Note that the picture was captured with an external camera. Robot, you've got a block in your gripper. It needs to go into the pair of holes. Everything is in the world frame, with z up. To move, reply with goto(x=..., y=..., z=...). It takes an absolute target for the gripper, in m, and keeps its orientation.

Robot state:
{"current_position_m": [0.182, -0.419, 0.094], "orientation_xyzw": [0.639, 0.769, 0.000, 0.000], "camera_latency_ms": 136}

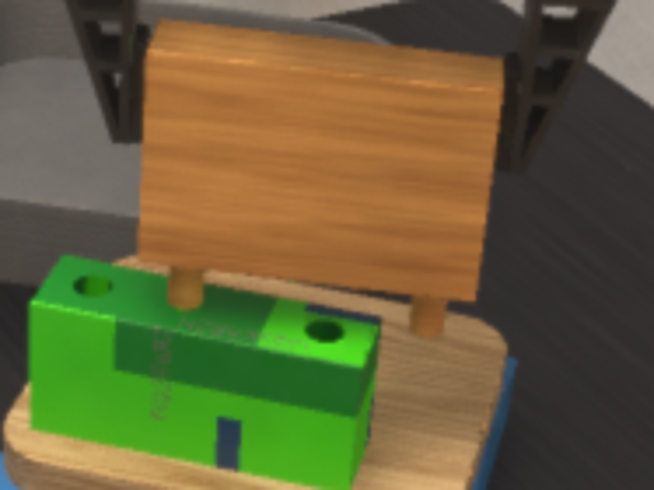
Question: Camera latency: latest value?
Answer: 136 ms
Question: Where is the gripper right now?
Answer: [0.182, -0.419, 0.094]
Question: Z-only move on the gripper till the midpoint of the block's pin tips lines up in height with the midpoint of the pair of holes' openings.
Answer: goto(x=0.182, y=-0.419, z=0.092)
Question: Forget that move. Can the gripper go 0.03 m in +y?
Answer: goto(x=0.182, y=-0.389, z=0.094)
